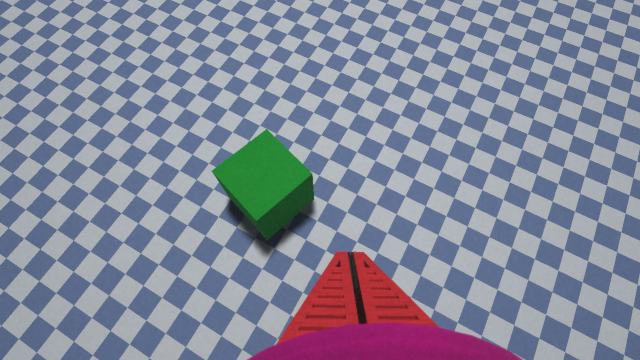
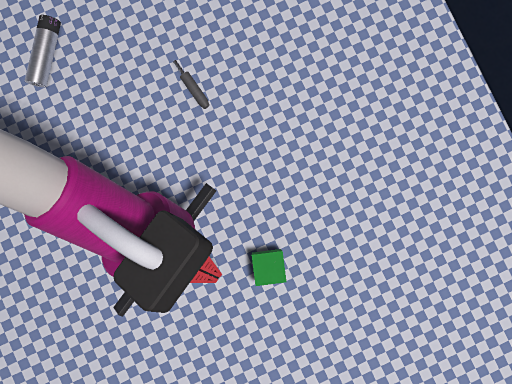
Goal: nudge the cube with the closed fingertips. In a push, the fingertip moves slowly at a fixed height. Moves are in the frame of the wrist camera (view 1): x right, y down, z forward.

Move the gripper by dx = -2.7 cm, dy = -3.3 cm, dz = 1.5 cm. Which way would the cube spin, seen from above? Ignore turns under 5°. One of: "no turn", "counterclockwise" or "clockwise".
counterclockwise

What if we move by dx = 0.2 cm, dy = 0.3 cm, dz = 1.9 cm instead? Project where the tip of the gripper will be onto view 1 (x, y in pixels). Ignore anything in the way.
(351, 263)

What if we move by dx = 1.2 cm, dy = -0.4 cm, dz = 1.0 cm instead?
(375, 253)

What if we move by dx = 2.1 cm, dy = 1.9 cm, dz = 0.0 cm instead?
(402, 315)

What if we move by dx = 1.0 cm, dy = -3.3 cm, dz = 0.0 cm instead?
(375, 184)
